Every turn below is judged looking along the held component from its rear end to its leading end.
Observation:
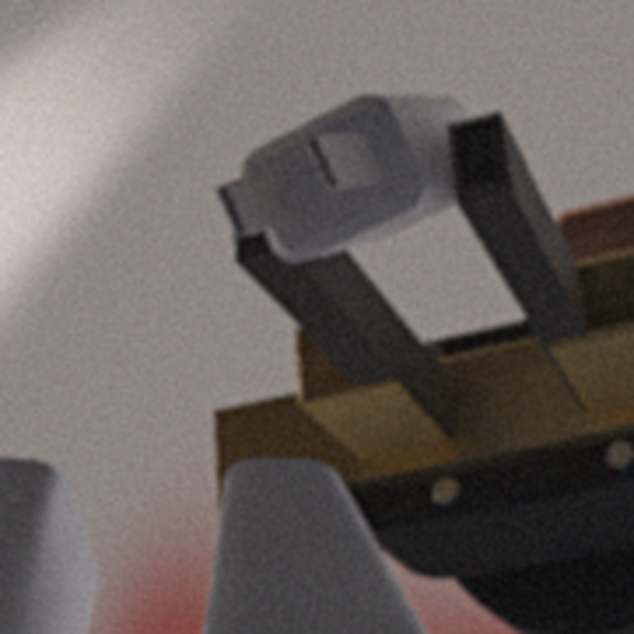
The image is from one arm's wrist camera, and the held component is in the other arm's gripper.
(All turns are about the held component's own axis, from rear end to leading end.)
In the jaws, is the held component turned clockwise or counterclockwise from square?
Clockwise
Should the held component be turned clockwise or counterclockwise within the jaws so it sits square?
Counterclockwise
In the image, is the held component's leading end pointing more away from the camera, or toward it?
Toward
